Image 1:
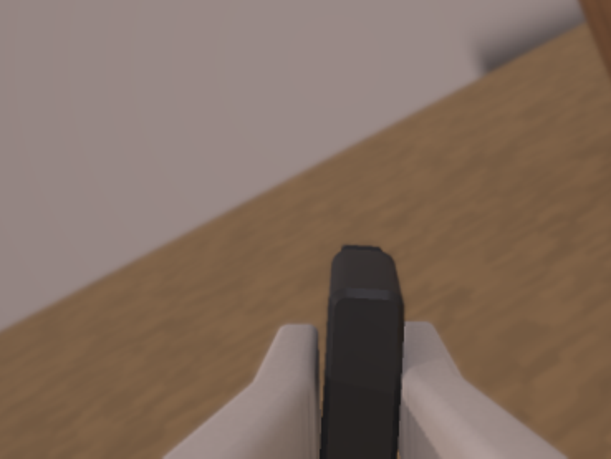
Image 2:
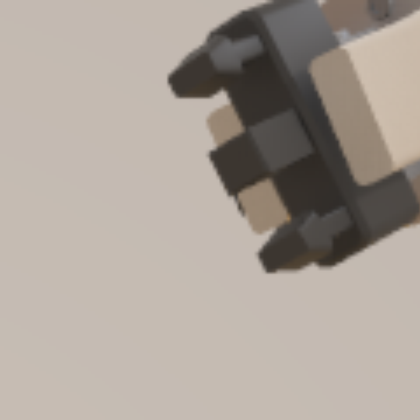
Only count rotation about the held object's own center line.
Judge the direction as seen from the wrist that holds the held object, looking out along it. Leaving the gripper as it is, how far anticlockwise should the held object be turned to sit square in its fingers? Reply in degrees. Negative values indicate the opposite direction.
5
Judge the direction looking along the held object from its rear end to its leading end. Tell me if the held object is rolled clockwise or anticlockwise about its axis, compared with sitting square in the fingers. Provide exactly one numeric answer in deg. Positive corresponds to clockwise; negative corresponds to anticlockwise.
5
